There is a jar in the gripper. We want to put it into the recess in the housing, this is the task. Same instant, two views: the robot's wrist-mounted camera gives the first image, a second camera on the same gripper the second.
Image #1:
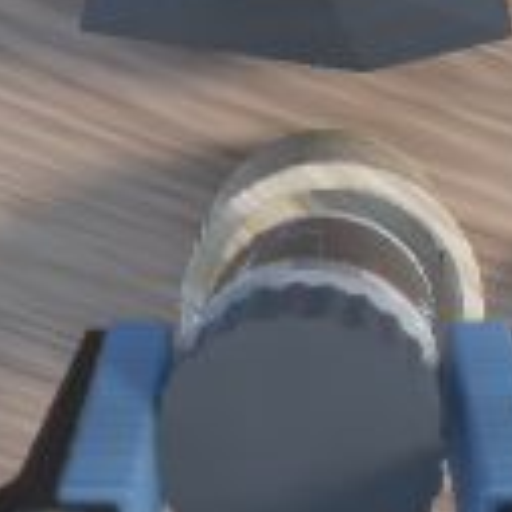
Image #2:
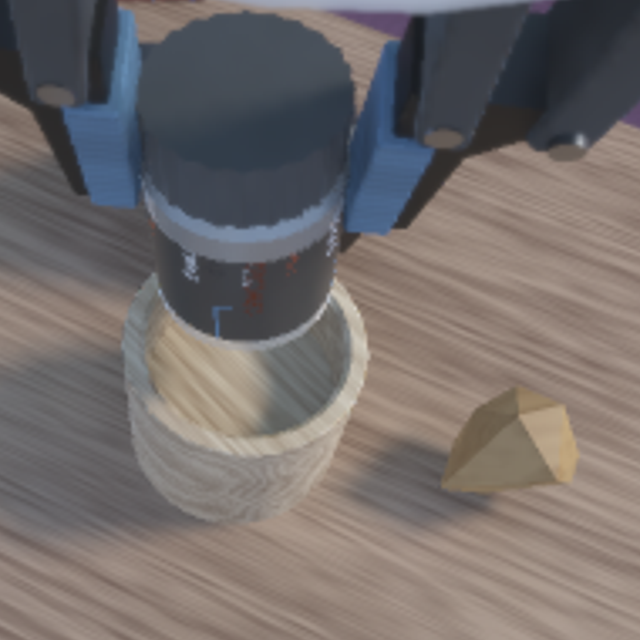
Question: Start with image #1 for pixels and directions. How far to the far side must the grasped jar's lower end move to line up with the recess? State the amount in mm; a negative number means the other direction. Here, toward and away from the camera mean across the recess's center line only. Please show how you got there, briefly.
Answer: Image #1: leading end at (324, 314), recess at (332, 312)
Image #2: leading end at (245, 281), recess at (246, 340)
Let g be the gap along the axis, d the offset away from image #1's camera, and s the offset to the right in image #1
s ≈ -1.2 mm
In image #1 it looks 0.3 mm out along the axis: 0.31 g + 0.95 d + 0.01 s = 0.3
In image #2 it looks 11.2 mm out along the axis: 0.5 g - 0.86 d + 0.09 s = 11.2
Solving: g = 14.8 mm, d = -4.5 mm
Final answer: 4.5
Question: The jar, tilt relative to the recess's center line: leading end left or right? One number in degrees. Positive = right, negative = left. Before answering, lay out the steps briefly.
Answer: Leading end at (324, 314)
30 mm back along its center line: (309, 390)
If it were straight, that would be at (327, 390)
The difference has a component of 18.1 px left
At about 8.16 px/mm, that's 18.1 / 8.16 = 2.2 mm
Its tail end leans asin(2.2 / 30) = 4° that way, so its leading end points right
Final answer: 4
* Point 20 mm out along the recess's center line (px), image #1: (334, 354)
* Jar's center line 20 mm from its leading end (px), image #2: (245, 215)
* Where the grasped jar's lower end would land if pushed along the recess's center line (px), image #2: (240, 321)
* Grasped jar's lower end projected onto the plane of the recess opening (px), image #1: (323, 287)
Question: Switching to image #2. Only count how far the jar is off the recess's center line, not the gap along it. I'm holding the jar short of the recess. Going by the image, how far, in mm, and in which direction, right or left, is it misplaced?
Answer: 1.6 mm, left
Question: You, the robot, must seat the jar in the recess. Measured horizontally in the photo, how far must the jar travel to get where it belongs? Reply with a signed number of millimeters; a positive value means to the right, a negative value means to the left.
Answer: +1.6 mm
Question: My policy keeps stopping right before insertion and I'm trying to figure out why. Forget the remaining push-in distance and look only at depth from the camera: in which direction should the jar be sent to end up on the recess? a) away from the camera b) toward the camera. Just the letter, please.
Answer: b
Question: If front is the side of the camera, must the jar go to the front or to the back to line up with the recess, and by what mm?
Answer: To the front, 4.3 mm.
